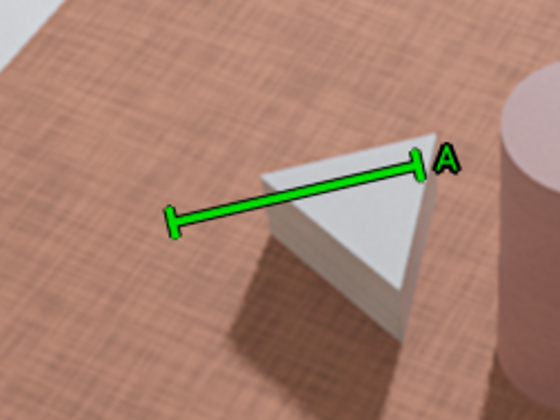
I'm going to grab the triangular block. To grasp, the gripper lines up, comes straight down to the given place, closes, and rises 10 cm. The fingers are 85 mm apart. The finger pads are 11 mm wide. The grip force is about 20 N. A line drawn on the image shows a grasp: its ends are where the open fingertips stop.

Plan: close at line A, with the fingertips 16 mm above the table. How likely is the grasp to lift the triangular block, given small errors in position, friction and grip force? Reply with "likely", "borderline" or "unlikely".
unlikely
